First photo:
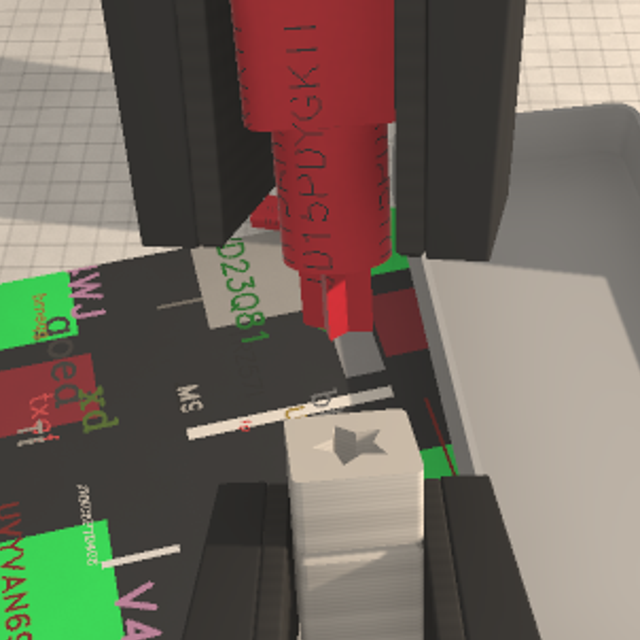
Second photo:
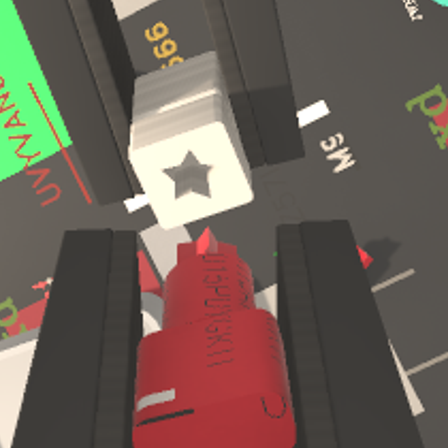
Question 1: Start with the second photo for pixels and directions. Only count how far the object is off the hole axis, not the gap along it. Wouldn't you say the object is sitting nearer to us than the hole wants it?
No
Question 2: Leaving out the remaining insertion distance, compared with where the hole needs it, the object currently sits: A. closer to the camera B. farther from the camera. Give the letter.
B
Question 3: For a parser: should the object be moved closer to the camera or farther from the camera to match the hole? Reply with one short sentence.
It should be moved closer to the camera.
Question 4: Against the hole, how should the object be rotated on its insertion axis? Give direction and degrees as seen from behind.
Anticlockwise 6°
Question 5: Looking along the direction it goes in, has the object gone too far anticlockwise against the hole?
No
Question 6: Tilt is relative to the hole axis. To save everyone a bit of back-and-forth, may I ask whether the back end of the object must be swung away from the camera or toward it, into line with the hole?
Away
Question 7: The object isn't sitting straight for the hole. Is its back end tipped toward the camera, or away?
Toward
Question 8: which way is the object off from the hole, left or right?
right
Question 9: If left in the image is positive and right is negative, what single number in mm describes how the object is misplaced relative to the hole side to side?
-1.6 mm
